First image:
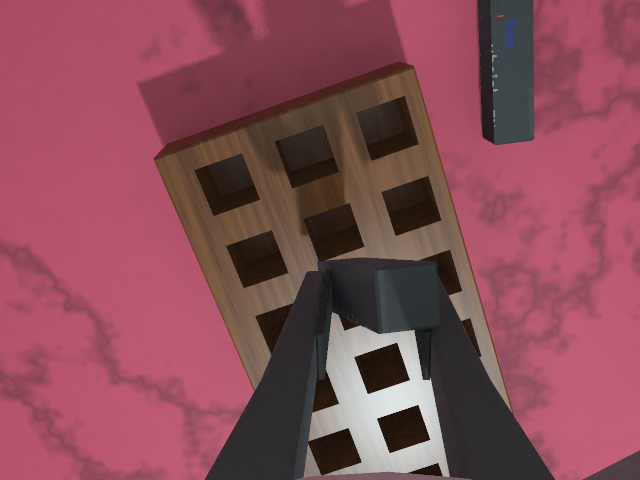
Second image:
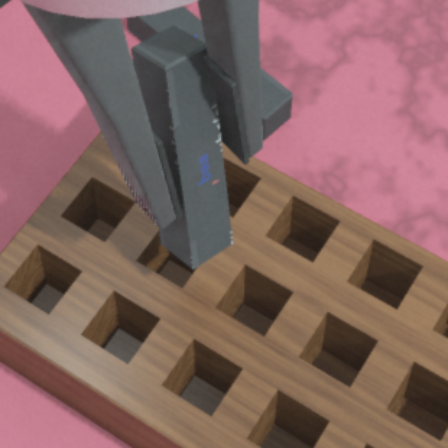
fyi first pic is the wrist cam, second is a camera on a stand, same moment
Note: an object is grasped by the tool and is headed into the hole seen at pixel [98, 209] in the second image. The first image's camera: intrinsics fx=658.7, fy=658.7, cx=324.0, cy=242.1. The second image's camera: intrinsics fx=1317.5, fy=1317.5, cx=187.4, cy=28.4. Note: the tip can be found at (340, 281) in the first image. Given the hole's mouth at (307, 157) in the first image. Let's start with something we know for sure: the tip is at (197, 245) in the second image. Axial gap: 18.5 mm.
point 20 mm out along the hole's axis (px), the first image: (309, 170)
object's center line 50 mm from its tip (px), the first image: (386, 292)
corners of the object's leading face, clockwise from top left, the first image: (319, 263), (359, 259), (362, 300), (322, 304)
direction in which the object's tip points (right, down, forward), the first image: [-0.19, 0.01, 0.98]
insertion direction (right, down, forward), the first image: [-0.06, -0.31, 0.95]
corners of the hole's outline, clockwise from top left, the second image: (92, 176), (136, 201), (104, 242), (60, 216)
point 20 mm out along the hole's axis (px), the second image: (93, 174)
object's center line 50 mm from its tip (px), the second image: (177, 100)
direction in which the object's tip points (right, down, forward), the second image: [0.11, 0.83, 0.54]
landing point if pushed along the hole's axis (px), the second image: (197, 276)
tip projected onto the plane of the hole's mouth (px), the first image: (336, 261)
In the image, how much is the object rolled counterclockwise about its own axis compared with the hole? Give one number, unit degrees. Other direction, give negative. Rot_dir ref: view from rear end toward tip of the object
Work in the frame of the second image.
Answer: -16
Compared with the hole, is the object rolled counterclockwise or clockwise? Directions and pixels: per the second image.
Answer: clockwise
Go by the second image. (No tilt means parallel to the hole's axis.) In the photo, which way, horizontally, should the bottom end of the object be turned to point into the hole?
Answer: Left
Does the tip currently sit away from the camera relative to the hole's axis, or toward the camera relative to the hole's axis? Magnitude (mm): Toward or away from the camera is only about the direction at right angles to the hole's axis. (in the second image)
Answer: toward, 25 mm
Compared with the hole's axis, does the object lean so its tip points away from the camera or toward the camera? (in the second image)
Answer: toward
